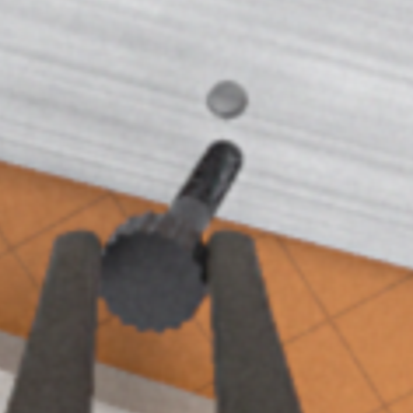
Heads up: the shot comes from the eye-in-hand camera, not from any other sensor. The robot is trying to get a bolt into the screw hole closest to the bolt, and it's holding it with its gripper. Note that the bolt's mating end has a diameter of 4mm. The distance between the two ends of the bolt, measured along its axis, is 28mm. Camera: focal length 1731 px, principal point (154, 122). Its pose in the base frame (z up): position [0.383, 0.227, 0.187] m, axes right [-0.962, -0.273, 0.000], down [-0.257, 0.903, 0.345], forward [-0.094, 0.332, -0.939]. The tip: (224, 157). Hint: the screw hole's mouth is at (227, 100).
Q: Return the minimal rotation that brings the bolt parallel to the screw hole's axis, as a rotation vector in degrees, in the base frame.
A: [5, -14, 0]
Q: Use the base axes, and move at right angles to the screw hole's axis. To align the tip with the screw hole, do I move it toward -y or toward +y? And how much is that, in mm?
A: -y, 2 mm
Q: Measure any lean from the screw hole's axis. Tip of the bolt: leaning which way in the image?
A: Right
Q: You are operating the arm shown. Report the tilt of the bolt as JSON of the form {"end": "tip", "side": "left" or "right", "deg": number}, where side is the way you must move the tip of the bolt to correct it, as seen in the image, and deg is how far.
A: {"end": "tip", "side": "left", "deg": 15}
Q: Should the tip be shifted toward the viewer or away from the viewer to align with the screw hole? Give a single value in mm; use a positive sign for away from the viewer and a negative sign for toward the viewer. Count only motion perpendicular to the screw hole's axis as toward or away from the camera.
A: -2
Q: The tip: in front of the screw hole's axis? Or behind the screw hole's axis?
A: Behind
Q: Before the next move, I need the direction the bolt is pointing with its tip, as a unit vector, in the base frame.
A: [-0.25, -0.09, -0.96]
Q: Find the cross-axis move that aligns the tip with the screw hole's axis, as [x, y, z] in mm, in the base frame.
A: [0.1, -2.5, 0.0]
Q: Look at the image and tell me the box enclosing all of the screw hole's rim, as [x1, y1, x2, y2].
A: [206, 80, 248, 119]
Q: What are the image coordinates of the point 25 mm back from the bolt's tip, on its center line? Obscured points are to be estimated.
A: (158, 266)
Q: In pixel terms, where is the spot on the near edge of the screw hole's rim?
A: (225, 80)
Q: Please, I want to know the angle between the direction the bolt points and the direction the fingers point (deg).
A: 15°
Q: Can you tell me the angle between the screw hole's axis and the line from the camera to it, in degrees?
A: 20°
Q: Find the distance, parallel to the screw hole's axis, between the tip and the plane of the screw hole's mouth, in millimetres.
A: 10 mm
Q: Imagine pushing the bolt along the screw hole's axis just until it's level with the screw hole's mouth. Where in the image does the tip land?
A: (221, 122)
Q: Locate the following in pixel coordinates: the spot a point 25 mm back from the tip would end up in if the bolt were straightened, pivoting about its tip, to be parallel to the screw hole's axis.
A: (236, 265)
